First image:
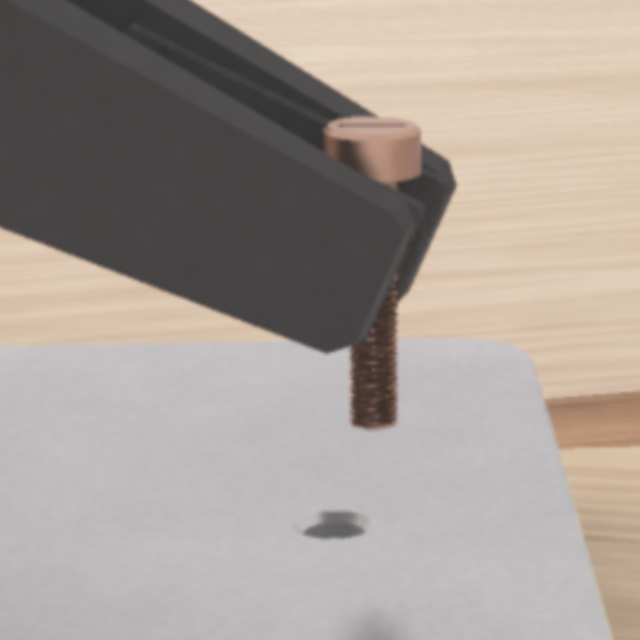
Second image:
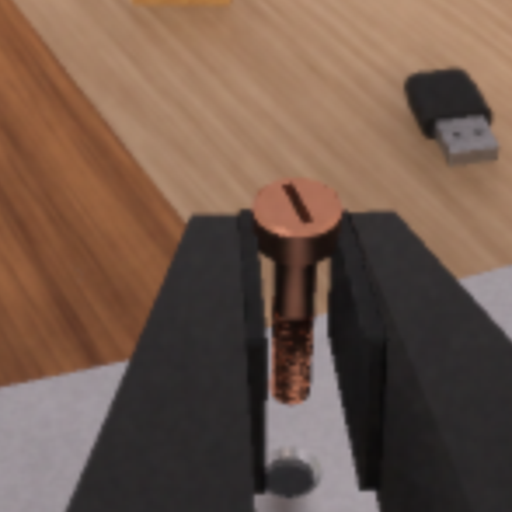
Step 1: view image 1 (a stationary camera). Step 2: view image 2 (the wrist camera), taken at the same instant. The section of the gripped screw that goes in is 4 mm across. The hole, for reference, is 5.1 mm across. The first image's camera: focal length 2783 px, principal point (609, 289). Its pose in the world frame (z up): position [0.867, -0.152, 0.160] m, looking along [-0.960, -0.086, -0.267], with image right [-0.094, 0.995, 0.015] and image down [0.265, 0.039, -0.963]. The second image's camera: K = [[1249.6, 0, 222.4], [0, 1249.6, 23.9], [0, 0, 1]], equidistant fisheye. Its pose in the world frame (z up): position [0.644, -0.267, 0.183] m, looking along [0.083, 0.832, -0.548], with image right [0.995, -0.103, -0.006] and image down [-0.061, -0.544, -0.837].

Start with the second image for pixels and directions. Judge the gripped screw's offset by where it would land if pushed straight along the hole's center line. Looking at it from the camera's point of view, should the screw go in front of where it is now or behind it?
front

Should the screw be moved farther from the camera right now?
No

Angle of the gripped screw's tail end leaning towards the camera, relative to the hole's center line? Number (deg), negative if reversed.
0
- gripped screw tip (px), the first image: (373, 422)
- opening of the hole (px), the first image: (334, 524)
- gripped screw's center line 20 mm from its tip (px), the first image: (372, 179)
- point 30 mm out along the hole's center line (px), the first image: (329, 165)
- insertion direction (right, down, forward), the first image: [-0.01, 0.96, 0.27]
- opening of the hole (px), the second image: (288, 472)
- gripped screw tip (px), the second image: (290, 390)
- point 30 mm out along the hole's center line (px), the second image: (299, 260)
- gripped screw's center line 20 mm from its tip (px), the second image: (296, 241)
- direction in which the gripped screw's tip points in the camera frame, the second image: [0.01, 0.84, 0.55]
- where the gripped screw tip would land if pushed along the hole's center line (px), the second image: (287, 446)
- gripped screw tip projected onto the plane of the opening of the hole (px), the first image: (374, 528)
